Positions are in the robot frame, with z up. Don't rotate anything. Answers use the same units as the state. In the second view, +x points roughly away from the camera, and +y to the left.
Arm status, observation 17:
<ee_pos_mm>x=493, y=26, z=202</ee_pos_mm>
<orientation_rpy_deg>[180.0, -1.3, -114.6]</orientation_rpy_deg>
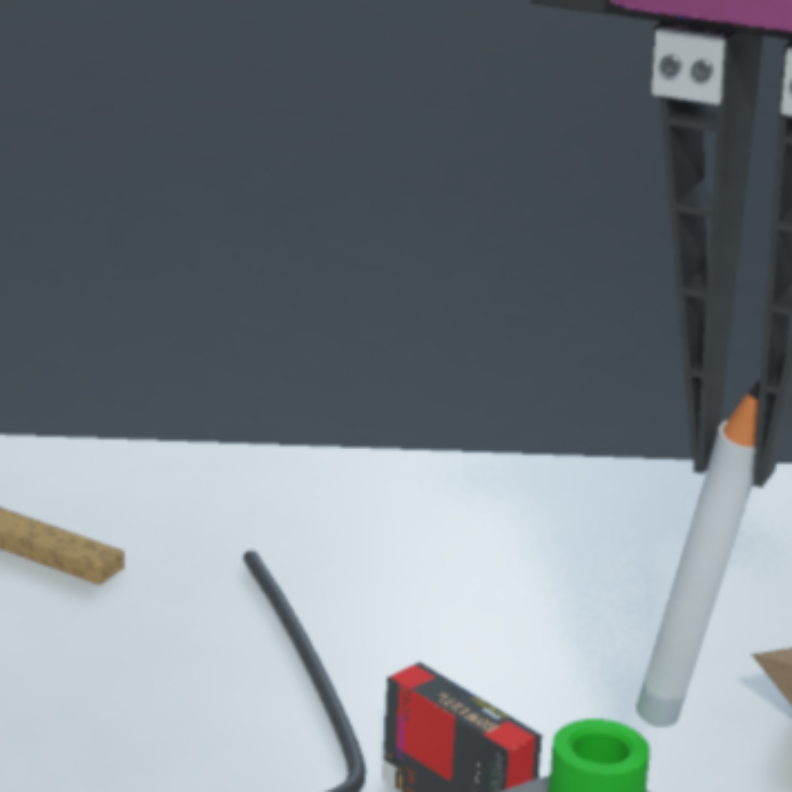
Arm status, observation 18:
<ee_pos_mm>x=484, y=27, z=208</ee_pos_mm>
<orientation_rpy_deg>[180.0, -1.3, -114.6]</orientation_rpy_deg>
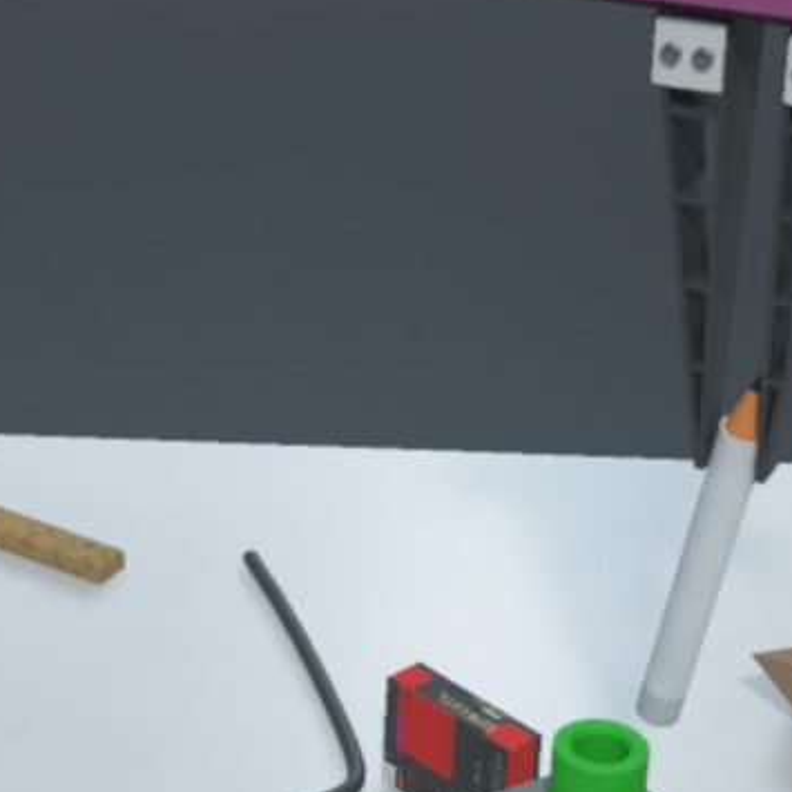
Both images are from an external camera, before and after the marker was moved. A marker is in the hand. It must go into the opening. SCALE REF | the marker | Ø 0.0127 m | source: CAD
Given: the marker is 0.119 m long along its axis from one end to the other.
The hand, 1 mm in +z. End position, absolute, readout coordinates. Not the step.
x=484, y=27, z=209

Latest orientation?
[180.0, -1.3, -114.6]

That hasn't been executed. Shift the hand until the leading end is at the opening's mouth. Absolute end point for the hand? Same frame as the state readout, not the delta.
x=477, y=42, z=201
